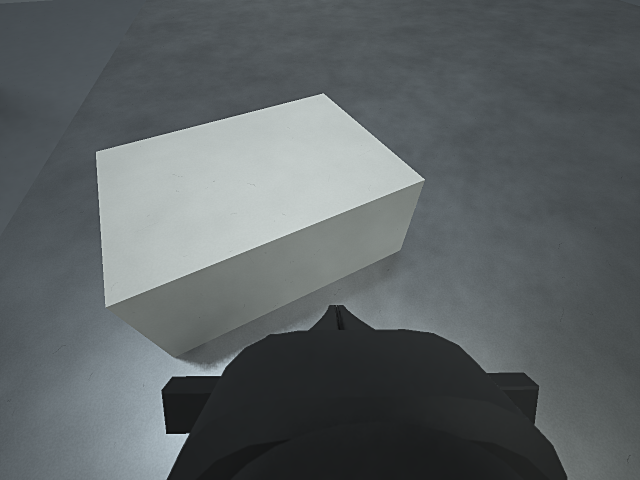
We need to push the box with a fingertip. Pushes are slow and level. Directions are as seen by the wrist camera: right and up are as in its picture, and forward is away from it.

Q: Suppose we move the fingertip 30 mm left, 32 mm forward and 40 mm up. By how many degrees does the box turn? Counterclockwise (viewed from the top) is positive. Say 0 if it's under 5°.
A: 0

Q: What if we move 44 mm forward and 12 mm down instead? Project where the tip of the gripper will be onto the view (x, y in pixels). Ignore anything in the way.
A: (332, 313)

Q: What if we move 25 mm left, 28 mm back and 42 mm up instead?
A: (265, 204)
